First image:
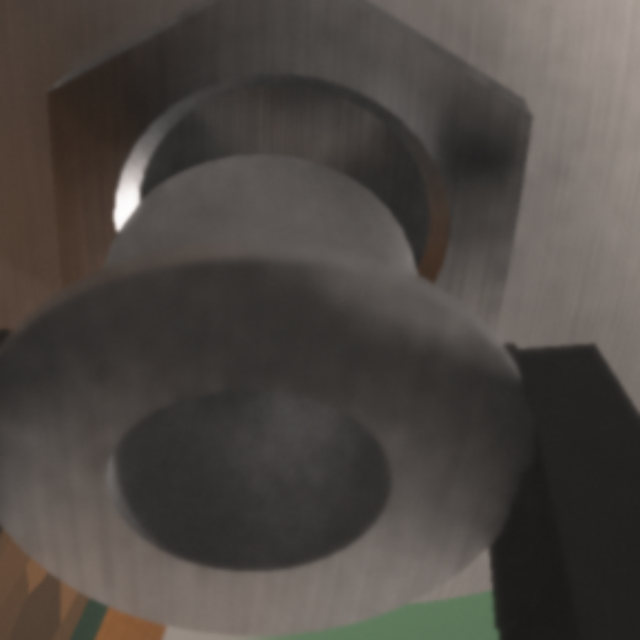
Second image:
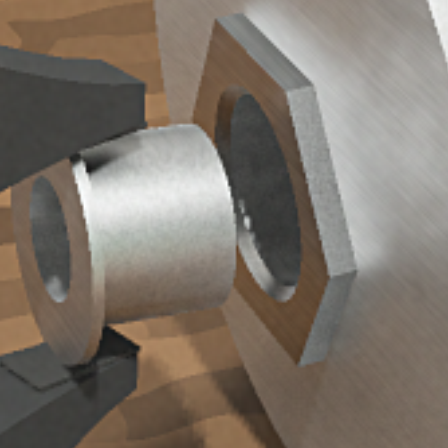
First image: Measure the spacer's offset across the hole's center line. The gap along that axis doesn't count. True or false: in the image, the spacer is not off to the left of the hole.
False
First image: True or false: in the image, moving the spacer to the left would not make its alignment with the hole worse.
False
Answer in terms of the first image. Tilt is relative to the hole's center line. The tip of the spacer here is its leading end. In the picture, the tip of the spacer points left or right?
left
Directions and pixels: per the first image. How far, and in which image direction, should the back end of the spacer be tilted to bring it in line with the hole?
6° to the left
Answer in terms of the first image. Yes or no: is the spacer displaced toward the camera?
No
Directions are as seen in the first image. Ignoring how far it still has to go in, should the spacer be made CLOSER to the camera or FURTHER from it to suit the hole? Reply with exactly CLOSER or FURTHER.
CLOSER
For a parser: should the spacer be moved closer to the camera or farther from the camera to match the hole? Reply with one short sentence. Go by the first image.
It should be moved closer to the camera.
